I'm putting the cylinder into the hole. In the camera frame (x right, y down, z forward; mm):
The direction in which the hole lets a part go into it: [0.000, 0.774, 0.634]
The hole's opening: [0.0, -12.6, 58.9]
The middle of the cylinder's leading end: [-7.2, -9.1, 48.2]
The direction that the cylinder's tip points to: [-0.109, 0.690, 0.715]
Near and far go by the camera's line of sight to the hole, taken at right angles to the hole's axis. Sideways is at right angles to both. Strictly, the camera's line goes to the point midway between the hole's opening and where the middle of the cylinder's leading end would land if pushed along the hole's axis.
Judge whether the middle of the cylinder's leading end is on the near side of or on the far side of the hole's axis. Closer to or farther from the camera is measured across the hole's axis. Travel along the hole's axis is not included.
Near side
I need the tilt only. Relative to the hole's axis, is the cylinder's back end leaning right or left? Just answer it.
Right
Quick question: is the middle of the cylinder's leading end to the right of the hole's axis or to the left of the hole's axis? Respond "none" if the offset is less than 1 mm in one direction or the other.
Left
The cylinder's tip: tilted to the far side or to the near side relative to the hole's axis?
Far side
